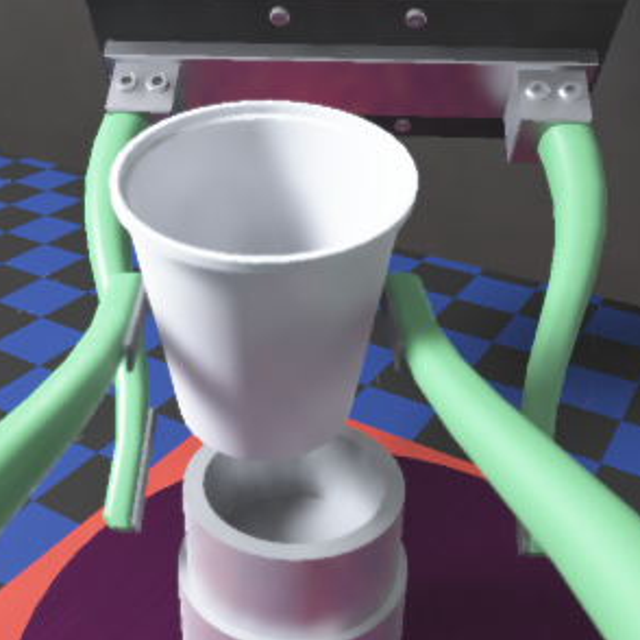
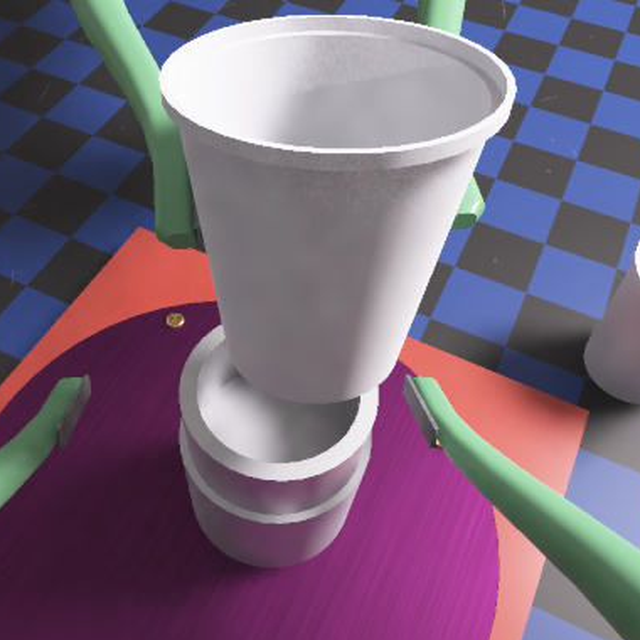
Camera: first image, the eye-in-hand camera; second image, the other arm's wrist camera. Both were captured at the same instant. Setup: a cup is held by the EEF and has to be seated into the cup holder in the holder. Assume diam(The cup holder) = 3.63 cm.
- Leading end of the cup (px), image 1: x=266, y=394
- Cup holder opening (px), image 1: x=293, y=479
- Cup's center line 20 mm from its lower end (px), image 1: x=265, y=313
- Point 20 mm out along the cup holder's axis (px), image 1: x=295, y=395
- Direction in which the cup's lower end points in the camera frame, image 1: [0.00, 0.77, 0.64]
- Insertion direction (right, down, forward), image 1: [0.00, 0.88, 0.47]
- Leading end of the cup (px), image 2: x=311, y=340
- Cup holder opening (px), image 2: x=278, y=388
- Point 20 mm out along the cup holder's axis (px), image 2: x=282, y=334
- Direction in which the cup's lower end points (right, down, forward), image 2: [0.01, 0.67, 0.75]
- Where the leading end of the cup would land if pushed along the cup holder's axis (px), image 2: x=304, y=392
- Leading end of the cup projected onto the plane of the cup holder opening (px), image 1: x=266, y=474

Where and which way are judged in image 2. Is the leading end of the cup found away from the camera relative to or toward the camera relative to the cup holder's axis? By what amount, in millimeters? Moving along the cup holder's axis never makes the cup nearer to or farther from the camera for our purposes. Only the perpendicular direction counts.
0 mm

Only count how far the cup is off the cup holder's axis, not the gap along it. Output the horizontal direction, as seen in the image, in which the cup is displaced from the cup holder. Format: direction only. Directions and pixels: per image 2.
right

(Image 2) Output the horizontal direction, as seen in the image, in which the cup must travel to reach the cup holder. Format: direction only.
left

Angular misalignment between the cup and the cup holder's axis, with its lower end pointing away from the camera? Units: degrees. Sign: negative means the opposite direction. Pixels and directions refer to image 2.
-12

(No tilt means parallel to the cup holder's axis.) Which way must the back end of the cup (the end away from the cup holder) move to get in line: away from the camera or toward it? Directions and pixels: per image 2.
Toward it

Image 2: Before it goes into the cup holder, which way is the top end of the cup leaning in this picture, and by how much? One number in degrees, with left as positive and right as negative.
2°
